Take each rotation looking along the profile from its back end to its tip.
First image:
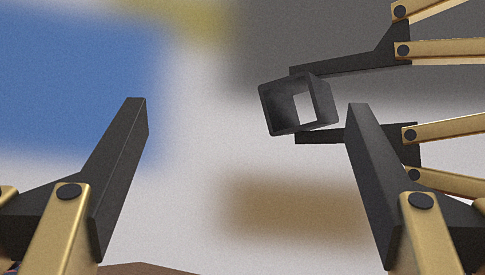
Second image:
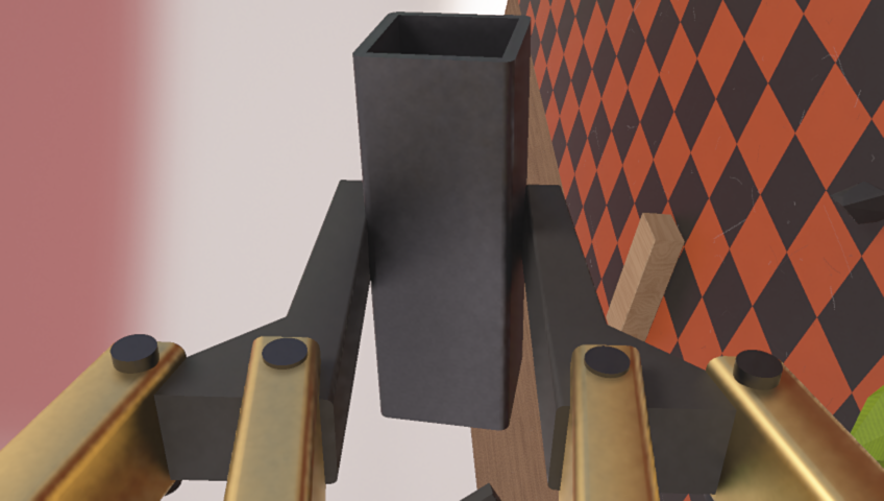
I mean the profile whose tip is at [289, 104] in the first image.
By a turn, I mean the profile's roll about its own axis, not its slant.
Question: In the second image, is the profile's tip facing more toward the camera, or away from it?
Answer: away

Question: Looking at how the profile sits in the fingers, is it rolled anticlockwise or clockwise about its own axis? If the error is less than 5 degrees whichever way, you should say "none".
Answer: clockwise
